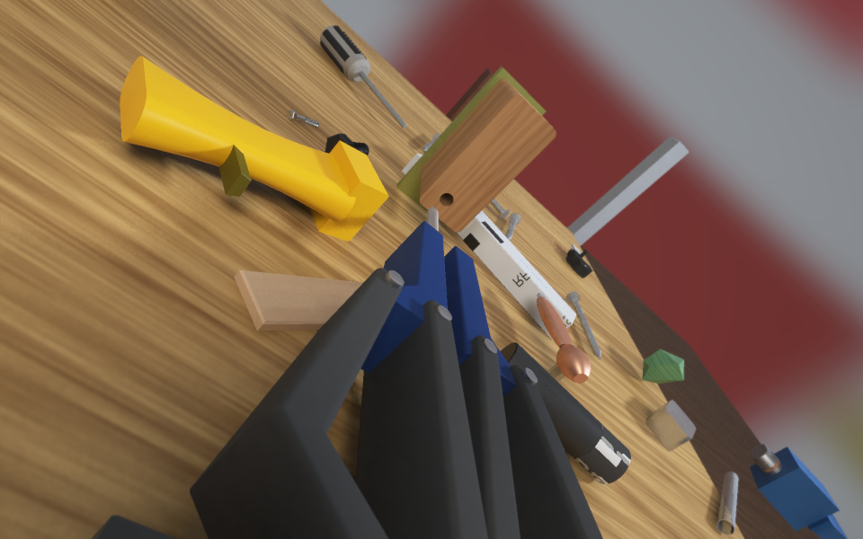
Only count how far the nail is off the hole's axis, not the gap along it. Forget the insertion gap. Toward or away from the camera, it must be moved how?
Away from the camera

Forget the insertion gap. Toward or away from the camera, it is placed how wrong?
Too much toward the camera

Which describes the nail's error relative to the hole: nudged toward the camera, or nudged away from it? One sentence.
It's nudged toward the camera.

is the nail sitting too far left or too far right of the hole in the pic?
too far left

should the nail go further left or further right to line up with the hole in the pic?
further right

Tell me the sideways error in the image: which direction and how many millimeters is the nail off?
Left, 7 mm
